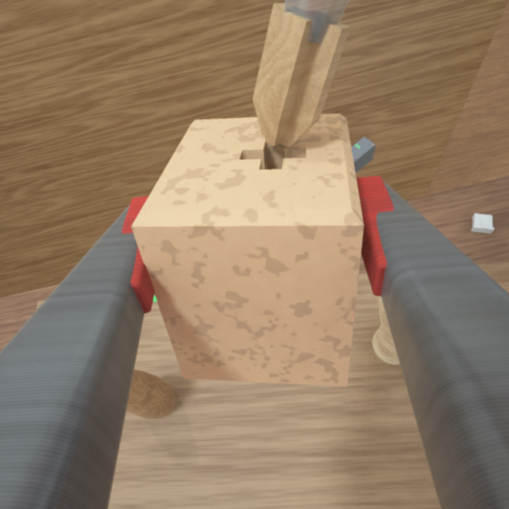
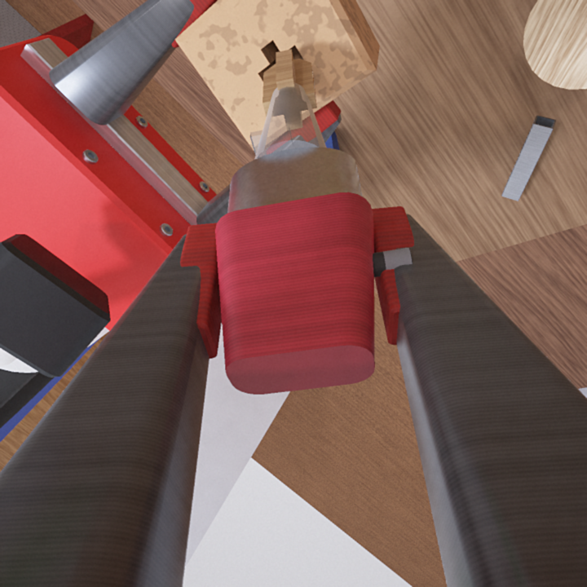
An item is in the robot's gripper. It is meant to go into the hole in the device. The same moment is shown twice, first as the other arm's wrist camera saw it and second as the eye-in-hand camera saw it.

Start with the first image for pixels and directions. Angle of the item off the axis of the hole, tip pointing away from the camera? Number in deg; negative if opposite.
1

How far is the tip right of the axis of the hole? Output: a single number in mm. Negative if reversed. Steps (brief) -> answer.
Tip at (277, 139), hole at (273, 153)
Gap along the axis ≈ 1.7 mm
Pushed straight in, it lands at (277, 147)
Its miss has a component of 5.1 px right
Scale that way ≈ 4.98 px/mm
Offset = 5.1 / 4.98 = 1.0 mm
Final answer: 1.0

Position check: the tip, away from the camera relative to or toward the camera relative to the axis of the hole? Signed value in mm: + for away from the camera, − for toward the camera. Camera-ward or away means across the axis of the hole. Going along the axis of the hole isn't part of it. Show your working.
The first image: tip at (277, 139), hole at (273, 153)
The second image: tip at (288, 64), hole at (280, 66)
Let g be the gap along the axis, d the offset away from the first image's camera, and s the offset to the right in the first image
s ≈ 1.0 mm
In the first image it looks 2.7 mm out along the axis: 0.9 g + 0.43 d = 2.7
In the second image it looks -2.0 mm out along the axis: 0.26 g - 0.97 d + 0.02 s = -2.0
Solving: g = 1.8 mm, d = 2.6 mm
Final answer: 2.6

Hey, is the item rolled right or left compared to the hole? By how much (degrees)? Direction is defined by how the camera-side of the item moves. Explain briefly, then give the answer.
Across its tip, its midline runs from (264, 133) to (291, 146)
Matched to the hole, that would run from (261, 135) to (292, 143)
So it's rolled about 25° left
Final answer: 25° left

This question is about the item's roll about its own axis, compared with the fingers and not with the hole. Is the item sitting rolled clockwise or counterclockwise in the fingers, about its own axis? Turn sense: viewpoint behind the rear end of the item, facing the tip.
Counterclockwise

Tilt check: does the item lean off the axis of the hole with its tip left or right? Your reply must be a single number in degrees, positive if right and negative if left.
-18

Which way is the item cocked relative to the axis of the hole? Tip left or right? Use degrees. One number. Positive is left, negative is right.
18
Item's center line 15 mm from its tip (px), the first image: (299, 61)
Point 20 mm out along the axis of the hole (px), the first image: (266, 43)
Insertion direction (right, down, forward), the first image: [0.09, 0.77, 0.63]
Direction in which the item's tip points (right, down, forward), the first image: [-0.22, 0.74, 0.63]
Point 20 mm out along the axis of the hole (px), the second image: (264, 81)
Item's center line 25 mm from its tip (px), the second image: (290, 111)
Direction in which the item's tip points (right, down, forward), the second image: [-0.02, -0.76, 0.65]
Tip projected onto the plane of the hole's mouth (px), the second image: (289, 63)

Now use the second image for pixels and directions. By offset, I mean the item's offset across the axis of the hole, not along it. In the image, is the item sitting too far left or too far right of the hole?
Right

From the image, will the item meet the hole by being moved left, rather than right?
Yes

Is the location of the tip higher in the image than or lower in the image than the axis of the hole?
Higher
